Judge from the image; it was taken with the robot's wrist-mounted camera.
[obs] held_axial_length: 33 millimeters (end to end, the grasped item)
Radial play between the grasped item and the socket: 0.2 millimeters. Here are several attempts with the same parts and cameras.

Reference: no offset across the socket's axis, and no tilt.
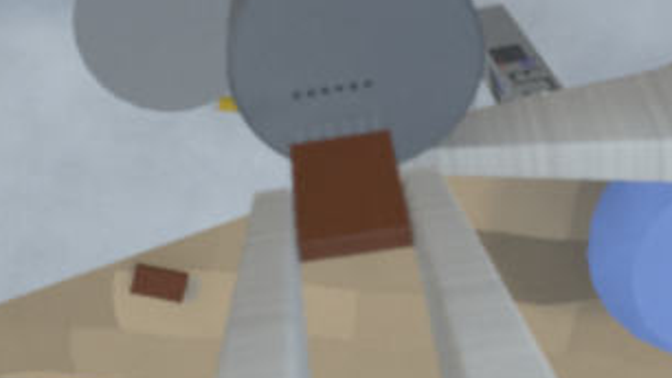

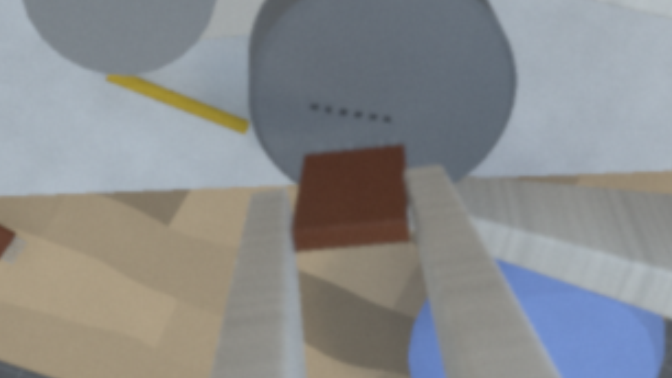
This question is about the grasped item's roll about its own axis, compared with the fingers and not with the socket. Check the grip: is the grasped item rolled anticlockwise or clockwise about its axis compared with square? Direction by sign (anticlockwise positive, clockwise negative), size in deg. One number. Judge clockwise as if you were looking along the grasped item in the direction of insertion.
-0.5
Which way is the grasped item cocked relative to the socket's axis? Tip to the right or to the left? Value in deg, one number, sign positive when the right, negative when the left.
5.5
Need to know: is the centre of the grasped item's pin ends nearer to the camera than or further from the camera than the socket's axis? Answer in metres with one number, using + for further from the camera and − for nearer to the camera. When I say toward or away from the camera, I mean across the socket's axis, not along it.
0.003
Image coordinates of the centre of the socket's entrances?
[350, 114]
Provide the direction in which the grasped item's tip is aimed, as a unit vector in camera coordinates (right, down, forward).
[0.09, -0.39, 0.92]

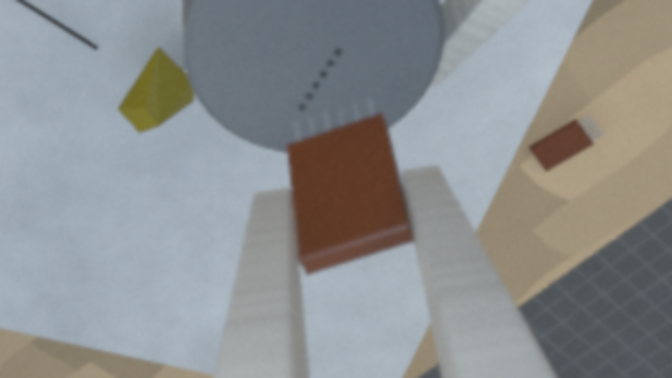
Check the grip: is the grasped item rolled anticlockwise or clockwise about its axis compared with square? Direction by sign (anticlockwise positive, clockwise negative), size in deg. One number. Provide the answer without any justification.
11.8
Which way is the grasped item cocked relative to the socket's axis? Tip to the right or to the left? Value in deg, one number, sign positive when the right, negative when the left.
1.6
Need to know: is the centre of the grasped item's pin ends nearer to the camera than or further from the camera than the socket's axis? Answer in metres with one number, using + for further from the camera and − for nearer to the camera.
-0.001
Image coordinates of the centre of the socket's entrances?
[320, 80]
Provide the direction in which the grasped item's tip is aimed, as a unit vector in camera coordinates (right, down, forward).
[-0.07, -0.61, 0.79]

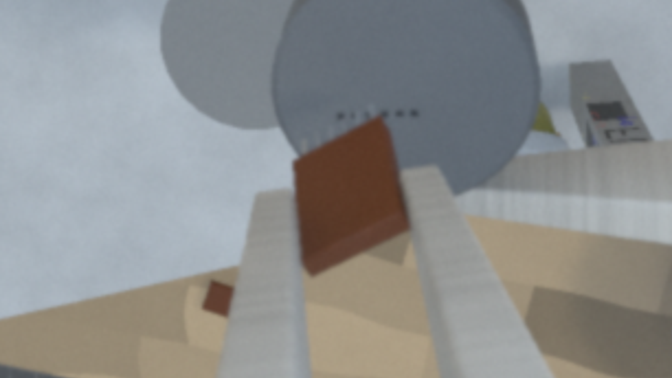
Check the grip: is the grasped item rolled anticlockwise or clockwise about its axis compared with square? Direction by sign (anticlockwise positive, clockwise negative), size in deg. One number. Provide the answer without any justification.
22.0
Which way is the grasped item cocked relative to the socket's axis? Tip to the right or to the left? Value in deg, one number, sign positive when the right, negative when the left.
-9.1
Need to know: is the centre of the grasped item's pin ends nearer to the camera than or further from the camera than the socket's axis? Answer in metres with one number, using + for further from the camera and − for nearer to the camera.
0.000
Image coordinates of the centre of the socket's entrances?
[377, 115]
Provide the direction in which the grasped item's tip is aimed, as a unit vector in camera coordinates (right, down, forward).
[-0.04, -0.52, 0.85]

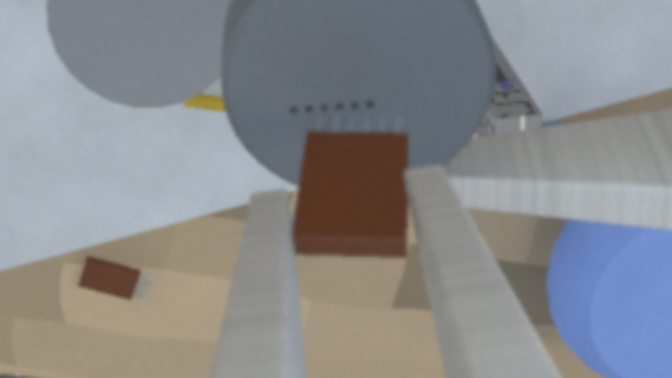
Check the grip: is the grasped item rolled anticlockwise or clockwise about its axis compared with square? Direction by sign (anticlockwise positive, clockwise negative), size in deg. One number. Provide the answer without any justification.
-6.2
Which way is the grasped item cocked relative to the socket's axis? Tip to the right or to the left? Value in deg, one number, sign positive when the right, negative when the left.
8.1
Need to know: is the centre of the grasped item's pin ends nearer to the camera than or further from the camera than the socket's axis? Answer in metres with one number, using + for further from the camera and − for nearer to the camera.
0.002
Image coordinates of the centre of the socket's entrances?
[331, 107]
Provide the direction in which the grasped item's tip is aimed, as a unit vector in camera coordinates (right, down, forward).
[0.10, -0.56, 0.82]

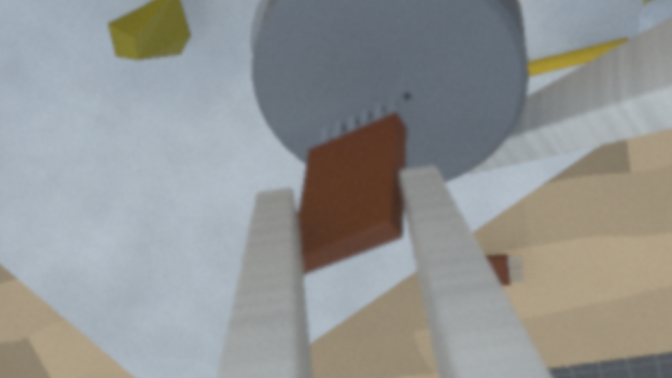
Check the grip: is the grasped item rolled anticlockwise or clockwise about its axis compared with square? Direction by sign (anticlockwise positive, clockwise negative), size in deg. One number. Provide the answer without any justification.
23.2
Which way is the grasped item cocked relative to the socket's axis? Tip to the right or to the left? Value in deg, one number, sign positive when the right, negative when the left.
-1.4
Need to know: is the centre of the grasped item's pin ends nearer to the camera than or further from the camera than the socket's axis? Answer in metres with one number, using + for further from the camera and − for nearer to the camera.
-0.001
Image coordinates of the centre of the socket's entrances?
[374, 113]
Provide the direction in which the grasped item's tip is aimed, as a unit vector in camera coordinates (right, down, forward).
[0.11, -0.59, 0.80]

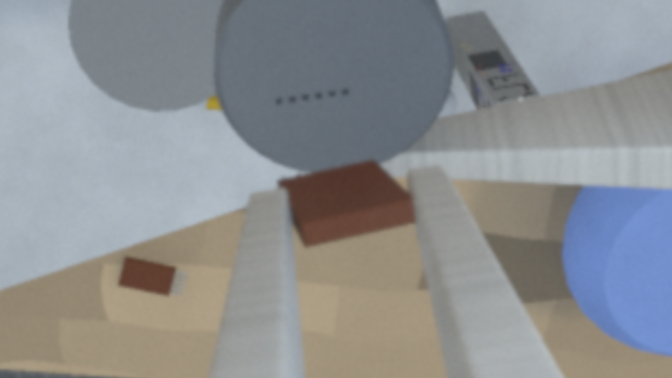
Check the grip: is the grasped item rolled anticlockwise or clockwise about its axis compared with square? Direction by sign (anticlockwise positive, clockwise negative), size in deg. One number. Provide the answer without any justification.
1.5
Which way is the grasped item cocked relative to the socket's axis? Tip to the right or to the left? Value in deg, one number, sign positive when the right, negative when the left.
-8.0
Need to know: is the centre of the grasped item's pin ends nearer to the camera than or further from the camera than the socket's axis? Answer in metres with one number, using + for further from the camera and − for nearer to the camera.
0.000
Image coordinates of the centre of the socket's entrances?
[312, 97]
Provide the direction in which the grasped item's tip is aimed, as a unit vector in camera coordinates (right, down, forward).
[-0.14, -0.18, 0.97]

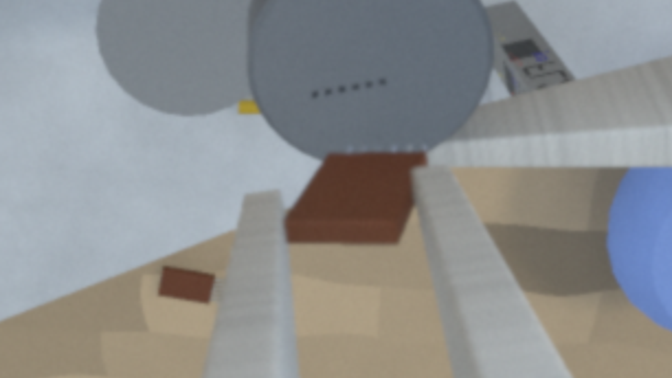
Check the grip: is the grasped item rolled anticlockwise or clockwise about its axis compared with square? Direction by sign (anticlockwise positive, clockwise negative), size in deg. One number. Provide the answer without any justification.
-1.8
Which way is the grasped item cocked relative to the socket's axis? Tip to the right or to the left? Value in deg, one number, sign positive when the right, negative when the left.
15.9
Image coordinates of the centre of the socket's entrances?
[348, 88]
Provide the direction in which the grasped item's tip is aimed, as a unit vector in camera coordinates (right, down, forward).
[0.28, -0.35, 0.89]
